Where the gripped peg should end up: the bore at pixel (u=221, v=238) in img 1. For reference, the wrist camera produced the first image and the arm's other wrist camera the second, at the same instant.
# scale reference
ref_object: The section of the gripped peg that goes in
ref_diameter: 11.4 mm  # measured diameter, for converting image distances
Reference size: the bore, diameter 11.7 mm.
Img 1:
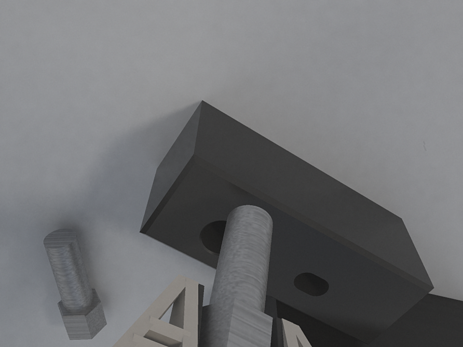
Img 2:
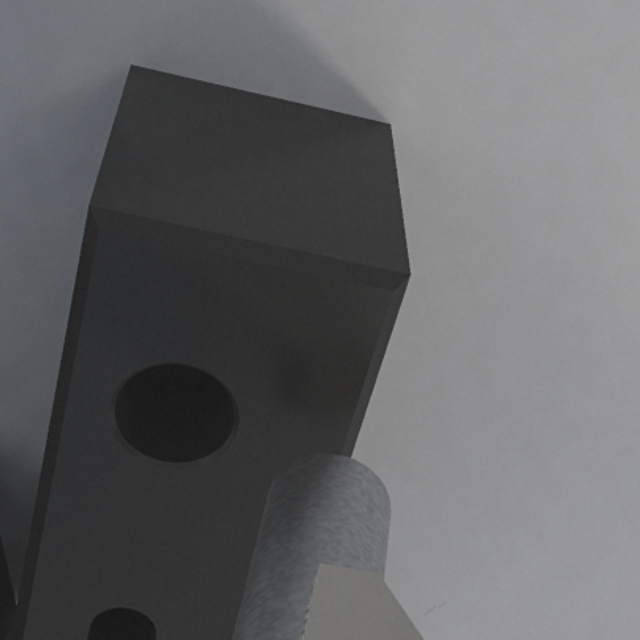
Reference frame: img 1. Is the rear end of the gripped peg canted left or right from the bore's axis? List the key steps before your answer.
Tip at (249, 223)
30 mm back along its center line: (234, 321)
If it were straight, that would be at (252, 314)
The difference has a component of 18.1 px left
At about 5.05 px/mm, that's 18.1 / 5.05 = 3.6 mm
Its rear end leans asin(3.6 / 30) = 7° that way, so its tip points right
=> Left

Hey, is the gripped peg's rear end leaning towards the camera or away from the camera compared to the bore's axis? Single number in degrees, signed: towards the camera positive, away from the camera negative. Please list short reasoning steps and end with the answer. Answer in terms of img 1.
Tip at (249, 223)
30 mm back along its center line: (234, 321)
If it were straight, that would be at (252, 314)
The difference has a component of 8.2 px away from the camera
At about 3.58 px/mm, that's 8.2 / 3.58 = 2.3 mm
Its rear end leans asin(2.3 / 30) = 4° that way, so its tip points towards the camera
=> -4

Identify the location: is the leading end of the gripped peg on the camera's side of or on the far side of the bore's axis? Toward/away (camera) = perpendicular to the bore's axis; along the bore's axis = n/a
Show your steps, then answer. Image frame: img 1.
Img 1: tip at (249, 223), bore at (221, 238)
Img 2: tip at (328, 506), bore at (174, 417)
Let g be the gap along the axis, d the offset away from img 1's camera, and s the offset to the right in img 1
s ≈ 7.3 mm
In img 1 it looks -4.1 mm out along the axis: 0.62 g + 0.78 d - 0.03 s = -4.1
In img 2 it looks 15.1 mm across the axis (right is positive): -0.88 d + 0.47 s = 15.1
Solving: g = 10.4 mm, d = -13.3 mm
=> Camera's side
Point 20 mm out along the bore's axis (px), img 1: (219, 289)
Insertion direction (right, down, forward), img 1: [0.01, -0.51, 0.86]
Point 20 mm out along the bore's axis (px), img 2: (155, 552)
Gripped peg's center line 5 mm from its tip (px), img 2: (323, 537)
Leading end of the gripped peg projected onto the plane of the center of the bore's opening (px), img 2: (327, 439)
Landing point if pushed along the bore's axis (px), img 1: (249, 199)

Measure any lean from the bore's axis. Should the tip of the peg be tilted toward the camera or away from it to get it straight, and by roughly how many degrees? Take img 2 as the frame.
Toward the camera, 5°

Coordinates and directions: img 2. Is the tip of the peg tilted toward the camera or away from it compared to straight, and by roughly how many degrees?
Away from the camera, 5°

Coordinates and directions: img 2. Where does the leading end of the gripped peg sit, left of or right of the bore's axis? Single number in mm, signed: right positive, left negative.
15.1

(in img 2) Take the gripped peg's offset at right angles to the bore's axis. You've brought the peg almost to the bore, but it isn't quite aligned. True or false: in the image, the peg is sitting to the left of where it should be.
False

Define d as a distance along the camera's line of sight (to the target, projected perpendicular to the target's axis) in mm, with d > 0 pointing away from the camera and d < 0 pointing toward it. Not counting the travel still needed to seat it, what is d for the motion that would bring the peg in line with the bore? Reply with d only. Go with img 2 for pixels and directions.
-1.6

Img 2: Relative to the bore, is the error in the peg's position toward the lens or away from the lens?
Away from the lens
